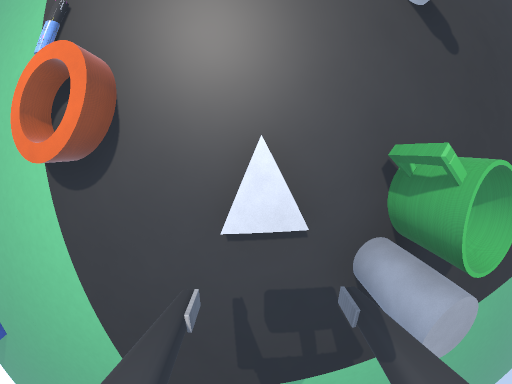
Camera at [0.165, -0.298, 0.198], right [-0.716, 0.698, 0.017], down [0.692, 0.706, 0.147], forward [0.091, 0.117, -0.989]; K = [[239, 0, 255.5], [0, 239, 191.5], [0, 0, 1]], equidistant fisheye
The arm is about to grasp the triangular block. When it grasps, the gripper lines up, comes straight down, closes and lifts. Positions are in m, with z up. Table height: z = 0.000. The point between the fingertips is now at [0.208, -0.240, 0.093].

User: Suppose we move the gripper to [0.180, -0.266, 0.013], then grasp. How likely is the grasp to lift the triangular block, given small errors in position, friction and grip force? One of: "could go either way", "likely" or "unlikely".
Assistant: could go either way

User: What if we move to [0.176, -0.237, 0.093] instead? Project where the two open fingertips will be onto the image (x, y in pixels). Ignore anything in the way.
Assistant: [245, 263] and [383, 256]

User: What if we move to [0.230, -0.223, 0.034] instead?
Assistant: [211, 285] and [305, 285]

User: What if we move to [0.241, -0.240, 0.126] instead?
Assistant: [145, 366] and [302, 374]

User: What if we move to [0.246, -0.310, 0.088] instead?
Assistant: [79, 243] and [192, 254]

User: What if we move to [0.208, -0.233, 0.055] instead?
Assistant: [218, 273] and [326, 271]

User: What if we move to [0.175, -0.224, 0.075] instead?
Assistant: [265, 264] and [382, 257]

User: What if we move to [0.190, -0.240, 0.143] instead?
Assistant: [205, 351] and [413, 330]
